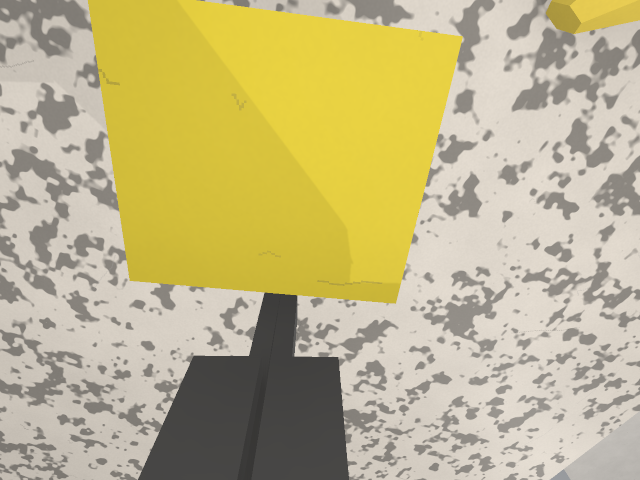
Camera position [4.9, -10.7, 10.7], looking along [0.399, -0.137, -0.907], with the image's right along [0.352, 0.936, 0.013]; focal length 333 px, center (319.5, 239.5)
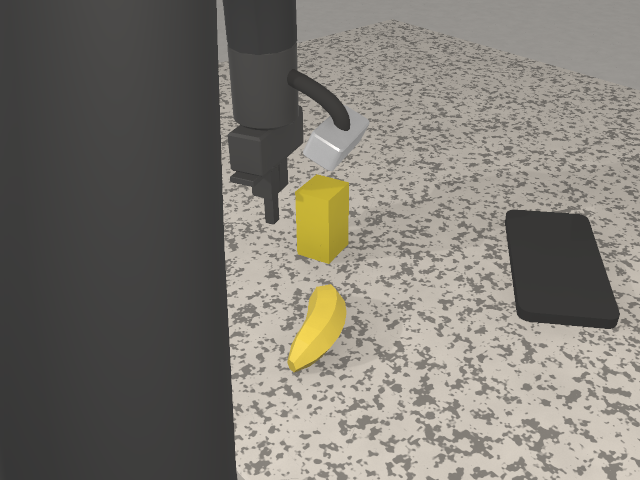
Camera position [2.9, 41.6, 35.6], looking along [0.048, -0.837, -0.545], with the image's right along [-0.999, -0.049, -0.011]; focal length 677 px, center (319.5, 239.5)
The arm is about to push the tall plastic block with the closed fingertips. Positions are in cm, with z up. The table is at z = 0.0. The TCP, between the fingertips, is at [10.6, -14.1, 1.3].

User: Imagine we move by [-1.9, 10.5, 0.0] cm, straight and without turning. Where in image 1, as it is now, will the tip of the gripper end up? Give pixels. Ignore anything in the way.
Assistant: [608, 130]

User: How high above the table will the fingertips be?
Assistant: 1.3 cm

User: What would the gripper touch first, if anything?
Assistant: Nothing

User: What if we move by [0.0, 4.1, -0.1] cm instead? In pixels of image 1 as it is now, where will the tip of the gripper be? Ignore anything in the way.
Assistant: [399, 260]

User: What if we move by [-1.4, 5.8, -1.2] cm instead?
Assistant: [429, 195]
